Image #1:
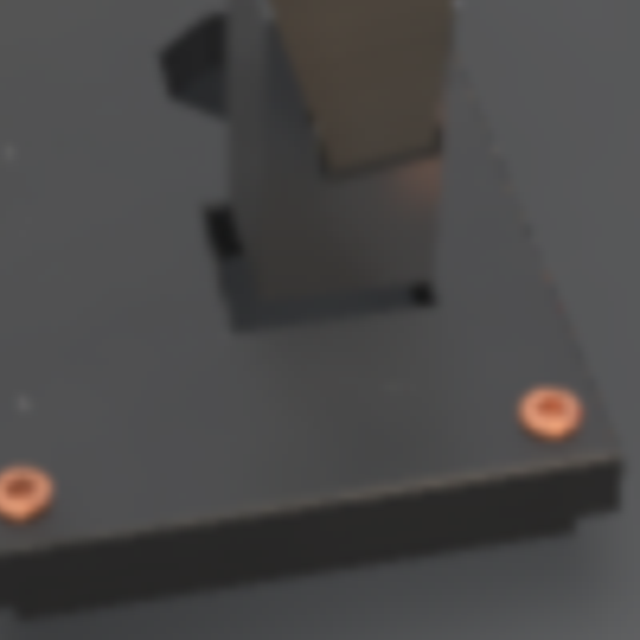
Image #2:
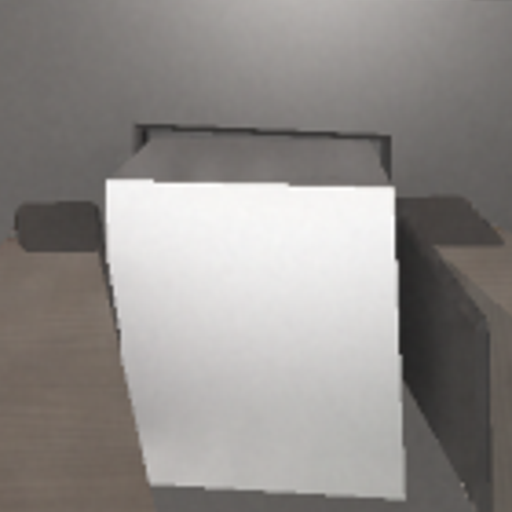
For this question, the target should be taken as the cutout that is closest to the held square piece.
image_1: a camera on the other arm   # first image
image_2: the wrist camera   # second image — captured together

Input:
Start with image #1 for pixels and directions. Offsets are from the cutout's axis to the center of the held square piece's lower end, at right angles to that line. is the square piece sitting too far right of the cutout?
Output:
yes
